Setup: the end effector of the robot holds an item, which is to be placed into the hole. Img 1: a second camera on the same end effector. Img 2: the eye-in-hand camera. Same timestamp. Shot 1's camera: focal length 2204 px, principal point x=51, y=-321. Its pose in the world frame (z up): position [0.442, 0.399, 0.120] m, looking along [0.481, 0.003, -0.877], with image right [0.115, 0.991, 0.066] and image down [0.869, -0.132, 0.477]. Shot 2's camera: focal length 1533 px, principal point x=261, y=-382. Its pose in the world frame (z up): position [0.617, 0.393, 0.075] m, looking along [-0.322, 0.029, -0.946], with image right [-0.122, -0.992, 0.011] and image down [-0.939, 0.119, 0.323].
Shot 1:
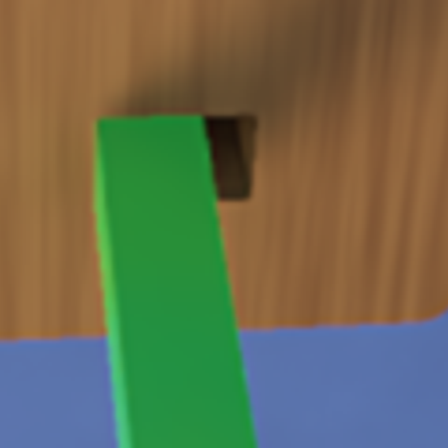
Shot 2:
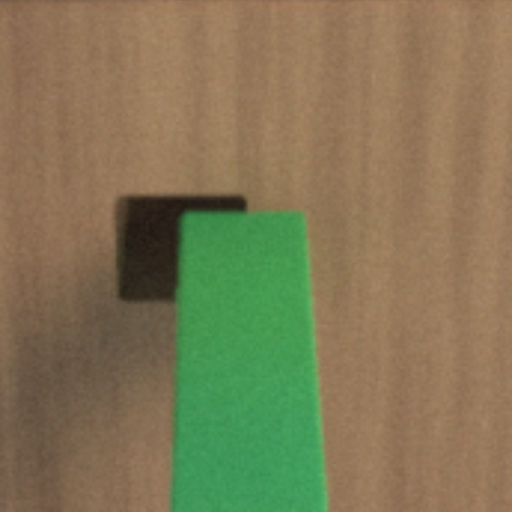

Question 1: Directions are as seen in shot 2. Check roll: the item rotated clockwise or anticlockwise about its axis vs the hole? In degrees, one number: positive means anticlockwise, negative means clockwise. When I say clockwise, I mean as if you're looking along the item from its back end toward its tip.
0

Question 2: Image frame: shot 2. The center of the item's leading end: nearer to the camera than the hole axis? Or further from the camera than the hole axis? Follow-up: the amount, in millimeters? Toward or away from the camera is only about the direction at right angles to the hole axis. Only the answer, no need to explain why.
further, 0.6 mm

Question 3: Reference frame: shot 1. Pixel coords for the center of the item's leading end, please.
x=147, y=156

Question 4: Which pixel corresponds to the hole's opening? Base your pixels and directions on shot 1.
x=199, y=159

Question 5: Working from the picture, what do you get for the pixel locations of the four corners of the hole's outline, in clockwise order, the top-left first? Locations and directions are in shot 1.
x=145, y=118, x=257, y=114, x=252, y=200, x=142, y=204

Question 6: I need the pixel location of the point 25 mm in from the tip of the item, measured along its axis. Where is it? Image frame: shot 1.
x=184, y=428

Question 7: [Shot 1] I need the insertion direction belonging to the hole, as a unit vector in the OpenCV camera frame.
[-0.07, -0.48, 0.88]

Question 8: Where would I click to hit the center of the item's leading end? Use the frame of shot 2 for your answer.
x=243, y=261

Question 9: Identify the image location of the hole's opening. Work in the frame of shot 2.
x=181, y=249

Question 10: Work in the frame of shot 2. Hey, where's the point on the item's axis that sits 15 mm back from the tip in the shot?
x=247, y=463

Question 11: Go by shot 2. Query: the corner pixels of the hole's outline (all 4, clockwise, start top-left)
x=113, y=195, x=246, y=194, x=247, y=301, x=117, y=302

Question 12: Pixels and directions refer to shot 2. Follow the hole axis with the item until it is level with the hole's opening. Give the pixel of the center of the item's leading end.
x=243, y=258

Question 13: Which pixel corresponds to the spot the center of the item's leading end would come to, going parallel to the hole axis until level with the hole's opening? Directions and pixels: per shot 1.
x=147, y=153

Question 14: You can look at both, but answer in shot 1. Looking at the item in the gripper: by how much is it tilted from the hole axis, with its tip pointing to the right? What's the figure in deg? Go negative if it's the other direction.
1

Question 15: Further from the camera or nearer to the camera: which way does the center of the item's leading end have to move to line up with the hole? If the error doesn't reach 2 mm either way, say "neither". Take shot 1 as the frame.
neither

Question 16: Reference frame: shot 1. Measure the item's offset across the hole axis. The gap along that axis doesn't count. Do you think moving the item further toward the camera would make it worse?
Yes
